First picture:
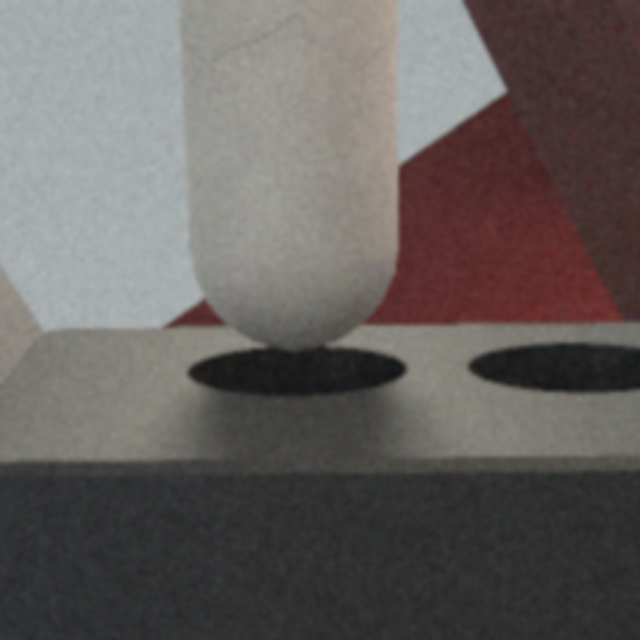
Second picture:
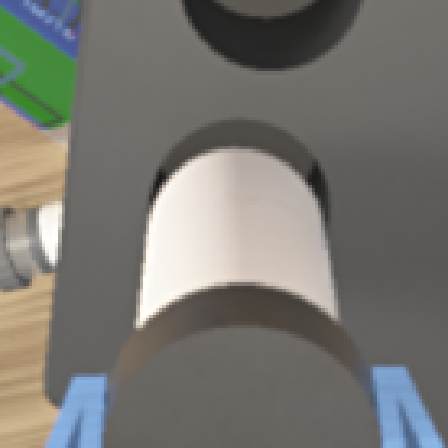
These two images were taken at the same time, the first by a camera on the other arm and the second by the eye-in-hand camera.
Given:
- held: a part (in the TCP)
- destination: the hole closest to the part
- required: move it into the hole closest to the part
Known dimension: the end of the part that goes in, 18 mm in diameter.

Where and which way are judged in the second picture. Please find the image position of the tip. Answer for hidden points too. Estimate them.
[235, 213]

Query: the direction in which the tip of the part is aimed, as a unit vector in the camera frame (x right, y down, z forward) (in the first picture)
[0.01, 0.92, 0.38]

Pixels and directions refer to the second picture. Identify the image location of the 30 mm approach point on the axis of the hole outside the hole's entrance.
[243, 292]

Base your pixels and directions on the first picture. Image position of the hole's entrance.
[297, 369]

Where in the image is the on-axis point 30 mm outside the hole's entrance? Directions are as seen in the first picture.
[288, 8]

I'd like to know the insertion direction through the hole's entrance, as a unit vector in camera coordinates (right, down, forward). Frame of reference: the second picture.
[0.00, -0.39, 0.92]

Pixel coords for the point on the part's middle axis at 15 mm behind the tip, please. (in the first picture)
[292, 170]

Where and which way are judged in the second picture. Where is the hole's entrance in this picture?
[239, 208]

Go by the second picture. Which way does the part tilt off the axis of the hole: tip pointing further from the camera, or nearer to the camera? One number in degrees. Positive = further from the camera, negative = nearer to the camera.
0

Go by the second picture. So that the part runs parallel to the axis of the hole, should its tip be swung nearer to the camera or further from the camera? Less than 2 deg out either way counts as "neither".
neither

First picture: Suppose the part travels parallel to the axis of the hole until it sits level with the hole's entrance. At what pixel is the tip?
[296, 368]

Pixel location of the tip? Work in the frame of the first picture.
[296, 345]

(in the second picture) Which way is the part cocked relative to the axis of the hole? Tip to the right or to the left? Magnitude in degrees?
0 deg

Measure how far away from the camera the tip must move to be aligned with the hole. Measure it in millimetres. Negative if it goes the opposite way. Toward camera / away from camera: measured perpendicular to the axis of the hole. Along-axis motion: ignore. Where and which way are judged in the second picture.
0.0

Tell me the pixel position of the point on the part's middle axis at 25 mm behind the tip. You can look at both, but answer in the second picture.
[237, 283]

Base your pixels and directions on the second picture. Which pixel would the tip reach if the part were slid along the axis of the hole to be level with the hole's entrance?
[235, 208]
